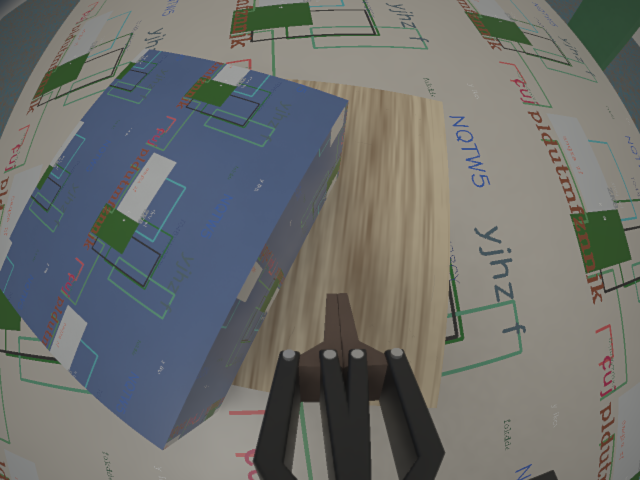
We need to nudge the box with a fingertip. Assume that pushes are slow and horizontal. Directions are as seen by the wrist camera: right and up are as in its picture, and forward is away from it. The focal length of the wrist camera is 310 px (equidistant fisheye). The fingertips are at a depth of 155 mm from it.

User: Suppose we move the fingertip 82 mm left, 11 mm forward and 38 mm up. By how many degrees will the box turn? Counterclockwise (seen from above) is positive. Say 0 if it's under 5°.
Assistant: 0
